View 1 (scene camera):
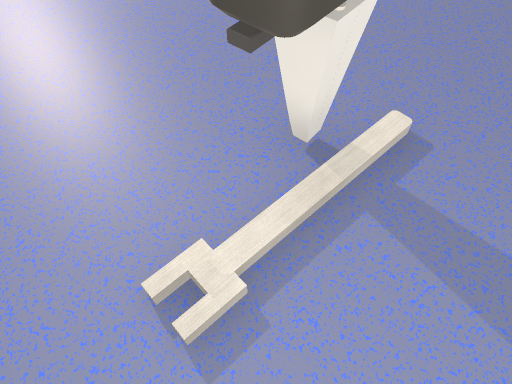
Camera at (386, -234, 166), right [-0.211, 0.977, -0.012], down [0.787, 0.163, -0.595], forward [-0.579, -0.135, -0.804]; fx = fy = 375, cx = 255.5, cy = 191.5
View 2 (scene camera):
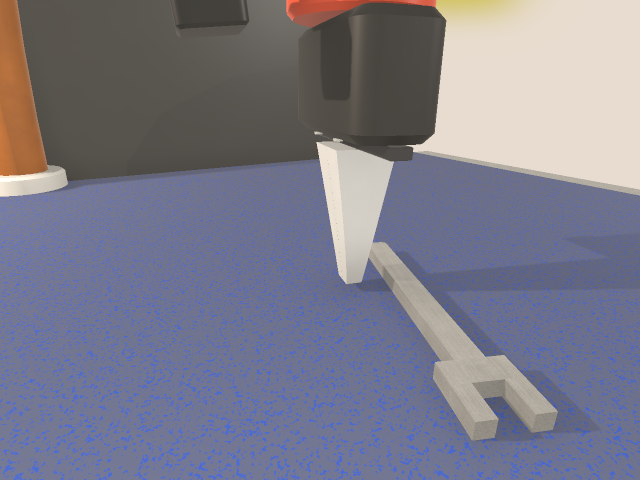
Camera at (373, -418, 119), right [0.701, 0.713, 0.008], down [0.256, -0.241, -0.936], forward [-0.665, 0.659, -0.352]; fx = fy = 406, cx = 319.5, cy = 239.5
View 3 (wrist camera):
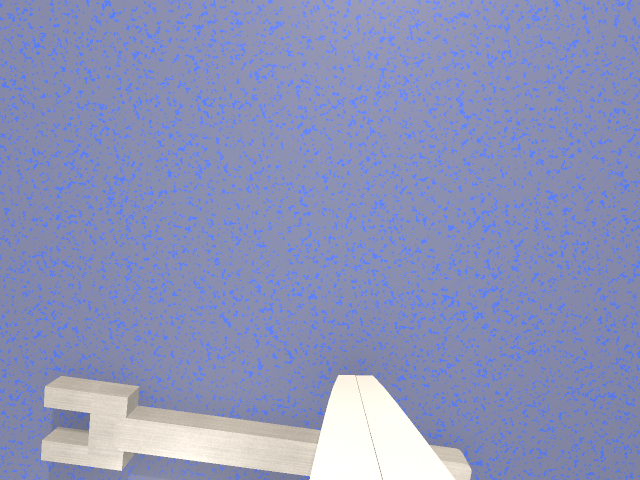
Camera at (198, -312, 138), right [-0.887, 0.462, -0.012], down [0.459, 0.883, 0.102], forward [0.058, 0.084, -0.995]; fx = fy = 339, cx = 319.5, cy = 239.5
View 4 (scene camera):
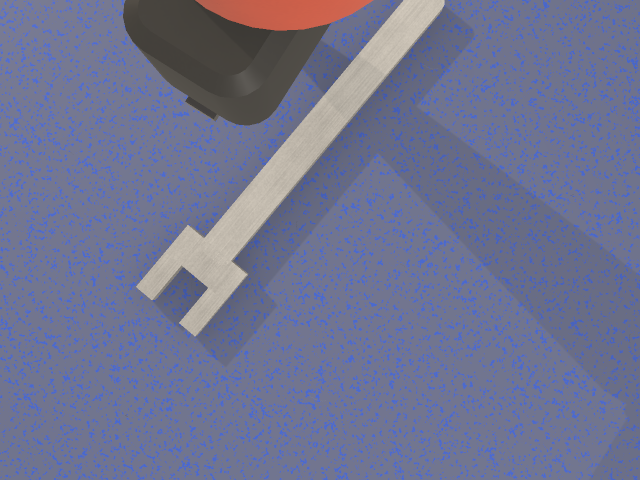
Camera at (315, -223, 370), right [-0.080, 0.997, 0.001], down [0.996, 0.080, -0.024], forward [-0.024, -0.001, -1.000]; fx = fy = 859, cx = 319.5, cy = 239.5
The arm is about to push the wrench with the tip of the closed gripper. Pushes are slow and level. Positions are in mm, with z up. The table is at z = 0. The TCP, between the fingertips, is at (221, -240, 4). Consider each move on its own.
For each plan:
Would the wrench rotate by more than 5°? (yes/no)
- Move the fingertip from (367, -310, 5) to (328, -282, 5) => no
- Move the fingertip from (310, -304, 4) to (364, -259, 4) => yes
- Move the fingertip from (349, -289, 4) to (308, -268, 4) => no
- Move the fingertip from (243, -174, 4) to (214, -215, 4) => yes
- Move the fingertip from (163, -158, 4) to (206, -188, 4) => no
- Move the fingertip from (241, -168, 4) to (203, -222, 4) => yes
